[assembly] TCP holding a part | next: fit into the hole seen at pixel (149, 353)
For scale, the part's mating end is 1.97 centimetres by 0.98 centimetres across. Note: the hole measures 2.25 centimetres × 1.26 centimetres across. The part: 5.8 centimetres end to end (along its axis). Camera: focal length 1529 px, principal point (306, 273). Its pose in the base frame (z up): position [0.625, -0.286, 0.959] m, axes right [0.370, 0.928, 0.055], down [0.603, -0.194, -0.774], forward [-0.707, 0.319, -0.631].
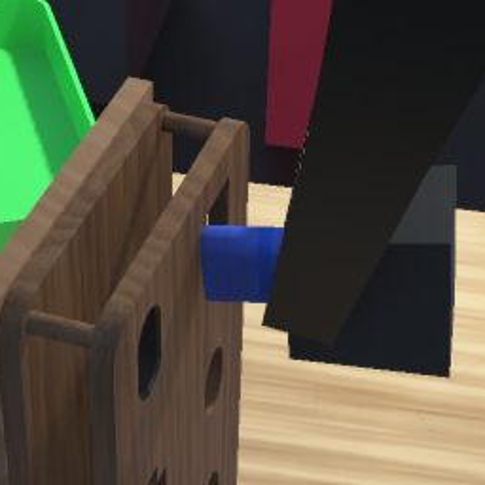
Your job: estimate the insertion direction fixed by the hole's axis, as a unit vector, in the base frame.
[-0.61, -0.79, 0.00]
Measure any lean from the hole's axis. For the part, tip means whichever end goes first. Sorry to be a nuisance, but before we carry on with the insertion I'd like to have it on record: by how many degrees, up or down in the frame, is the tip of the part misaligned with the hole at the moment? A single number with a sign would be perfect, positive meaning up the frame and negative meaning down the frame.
-11°
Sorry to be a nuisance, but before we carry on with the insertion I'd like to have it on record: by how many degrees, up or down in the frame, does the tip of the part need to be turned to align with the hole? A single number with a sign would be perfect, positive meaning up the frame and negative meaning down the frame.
+11°
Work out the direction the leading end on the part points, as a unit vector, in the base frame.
[-0.47, -0.88, -0.11]
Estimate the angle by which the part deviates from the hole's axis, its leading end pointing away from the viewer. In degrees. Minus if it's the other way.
-3
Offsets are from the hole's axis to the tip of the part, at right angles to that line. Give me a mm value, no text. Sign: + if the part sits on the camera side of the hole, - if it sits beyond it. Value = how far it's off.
-23.5
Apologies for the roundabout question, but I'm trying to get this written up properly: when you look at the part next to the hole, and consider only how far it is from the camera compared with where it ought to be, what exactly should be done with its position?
Move it closer to the camera
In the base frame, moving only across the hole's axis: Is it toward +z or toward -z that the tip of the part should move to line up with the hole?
-z
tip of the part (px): (205, 263)
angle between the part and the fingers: 72 degrees
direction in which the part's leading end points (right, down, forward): [-0.99, -0.03, 0.12]
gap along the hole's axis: 1.6 mm
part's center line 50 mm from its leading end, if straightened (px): (412, 310)
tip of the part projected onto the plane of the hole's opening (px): (199, 262)
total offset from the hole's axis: 32.7 mm
